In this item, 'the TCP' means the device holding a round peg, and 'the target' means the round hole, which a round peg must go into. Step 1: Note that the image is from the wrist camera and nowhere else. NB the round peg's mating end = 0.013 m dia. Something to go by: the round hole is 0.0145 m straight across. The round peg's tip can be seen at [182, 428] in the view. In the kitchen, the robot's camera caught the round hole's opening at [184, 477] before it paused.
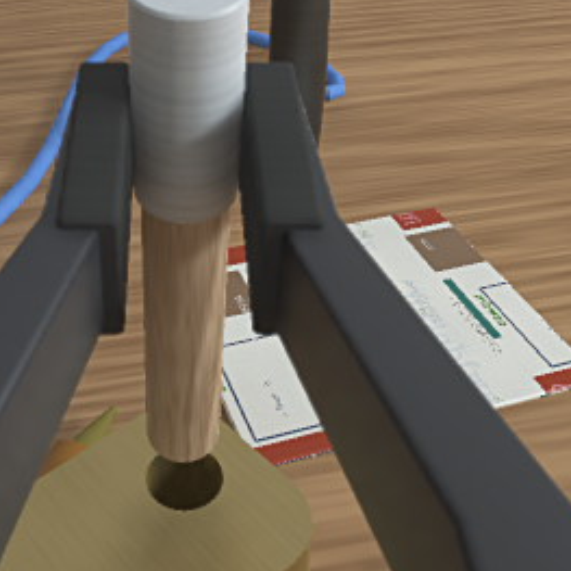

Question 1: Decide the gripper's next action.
Tilt the round peg's upper end 8° to the far side, pivoting on its tip. Shift the round peg 1 mm to the far side. Then push it straight in.
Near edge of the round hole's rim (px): [185, 510]
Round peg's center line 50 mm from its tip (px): [185, 222]
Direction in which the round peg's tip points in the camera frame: [0.00, 0.82, 0.57]

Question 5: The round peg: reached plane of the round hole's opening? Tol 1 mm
No
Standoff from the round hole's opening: 13 mm
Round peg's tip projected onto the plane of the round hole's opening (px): [184, 481]
